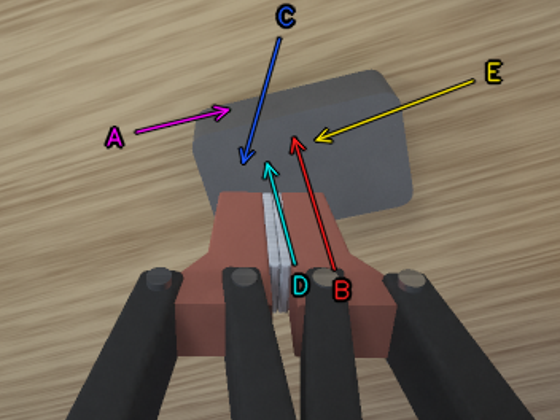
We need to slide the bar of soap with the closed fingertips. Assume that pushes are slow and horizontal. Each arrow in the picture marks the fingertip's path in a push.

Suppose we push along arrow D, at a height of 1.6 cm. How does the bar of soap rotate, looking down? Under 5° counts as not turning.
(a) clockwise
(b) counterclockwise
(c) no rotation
a
